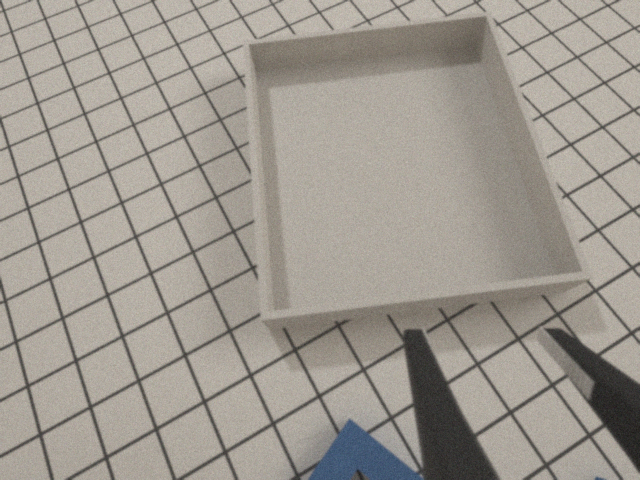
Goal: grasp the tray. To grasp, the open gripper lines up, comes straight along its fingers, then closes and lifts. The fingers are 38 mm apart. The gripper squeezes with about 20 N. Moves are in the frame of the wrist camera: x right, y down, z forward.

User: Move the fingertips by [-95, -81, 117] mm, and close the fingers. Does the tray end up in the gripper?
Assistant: Yes.

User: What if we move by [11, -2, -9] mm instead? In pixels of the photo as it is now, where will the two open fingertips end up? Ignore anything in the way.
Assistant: [464, 333] and [587, 332]

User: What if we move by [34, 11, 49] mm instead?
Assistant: [471, 333] and [556, 332]

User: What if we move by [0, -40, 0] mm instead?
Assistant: [423, 216] and [538, 214]

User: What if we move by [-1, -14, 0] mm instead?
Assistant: [422, 294] and [537, 293]

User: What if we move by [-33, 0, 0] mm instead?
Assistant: [325, 334] and [439, 333]

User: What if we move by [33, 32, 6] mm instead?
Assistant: [511, 421] and [621, 421]
